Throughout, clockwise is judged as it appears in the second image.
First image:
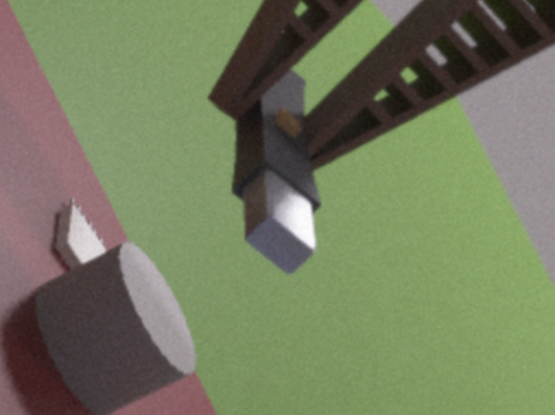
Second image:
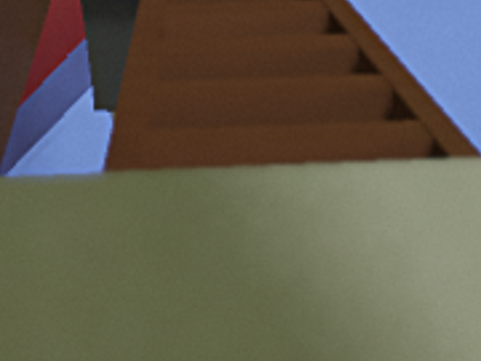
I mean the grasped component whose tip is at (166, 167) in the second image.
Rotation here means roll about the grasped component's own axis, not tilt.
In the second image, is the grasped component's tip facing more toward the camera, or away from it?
Away

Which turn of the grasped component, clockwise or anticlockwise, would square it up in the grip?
Anticlockwise

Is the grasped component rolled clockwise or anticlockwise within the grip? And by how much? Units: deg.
Clockwise, 7.1°
